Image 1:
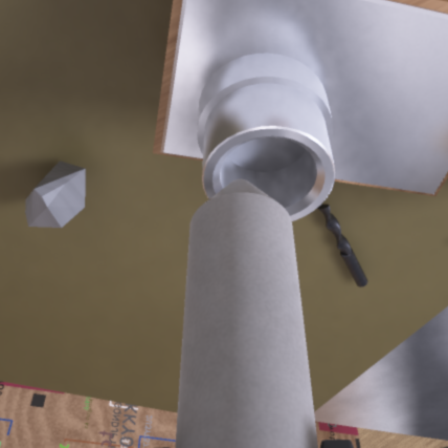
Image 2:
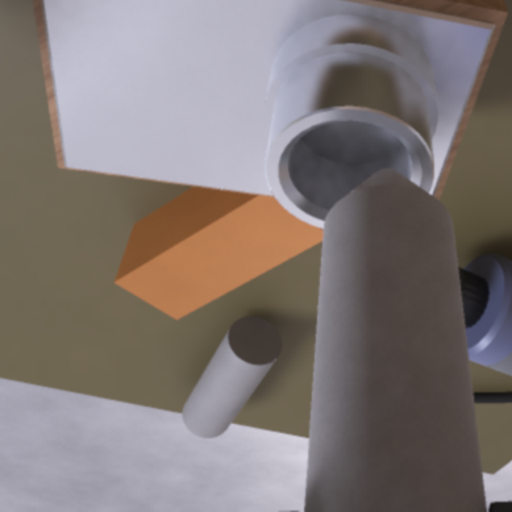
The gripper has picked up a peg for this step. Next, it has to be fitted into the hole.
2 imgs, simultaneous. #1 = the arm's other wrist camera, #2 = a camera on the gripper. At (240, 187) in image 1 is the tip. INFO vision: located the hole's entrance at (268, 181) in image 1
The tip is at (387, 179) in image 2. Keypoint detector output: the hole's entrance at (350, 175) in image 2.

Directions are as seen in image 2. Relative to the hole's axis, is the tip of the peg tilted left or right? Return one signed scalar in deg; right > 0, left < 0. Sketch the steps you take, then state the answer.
Tip at (387, 179)
50 mm back along its center line: (393, 409)
If it were straight, that would be at (393, 409)
The difference has a component of 0.0 px left
At about 6.82 px/mm, that's 0.0 / 6.82 = 0.0 mm
Its back end leans asin(0.0 / 50) = 0° that way
=> 0
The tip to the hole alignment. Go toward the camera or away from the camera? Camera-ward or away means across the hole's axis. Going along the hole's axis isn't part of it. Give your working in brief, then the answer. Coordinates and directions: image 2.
Image 2: tip at (387, 179), hole at (350, 175)
Image 1: tip at (240, 187), hole at (268, 181)
Let g be the gap along the axis, d the offset away from image 2's camera, and s the offset to the right in image 2
s ≈ 7.3 mm
In image 2 it looks 0.4 mm out along the axis: 0.67 g + 0.74 d - 0.03 s = 0.4
In image 1 it looks 1.1 mm out along the axis: 0.67 g - 0.73 d - 0.09 s = 1.1
Solving: g = 1.8 mm, d = -0.8 mm
=> Away
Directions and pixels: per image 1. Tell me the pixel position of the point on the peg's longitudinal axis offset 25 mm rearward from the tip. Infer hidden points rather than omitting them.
(242, 265)
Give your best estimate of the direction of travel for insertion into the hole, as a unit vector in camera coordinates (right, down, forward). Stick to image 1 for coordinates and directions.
[-0.05, -0.69, 0.72]
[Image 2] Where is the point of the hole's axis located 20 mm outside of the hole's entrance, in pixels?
(348, 250)
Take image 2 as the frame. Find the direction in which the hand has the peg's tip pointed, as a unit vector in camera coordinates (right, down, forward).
[-0.05, -0.69, 0.72]
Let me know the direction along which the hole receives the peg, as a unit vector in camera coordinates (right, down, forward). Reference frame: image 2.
[-0.05, -0.69, 0.72]
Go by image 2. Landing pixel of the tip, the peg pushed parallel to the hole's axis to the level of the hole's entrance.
(387, 173)
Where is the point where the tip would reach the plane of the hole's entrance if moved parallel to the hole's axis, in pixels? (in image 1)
(240, 182)
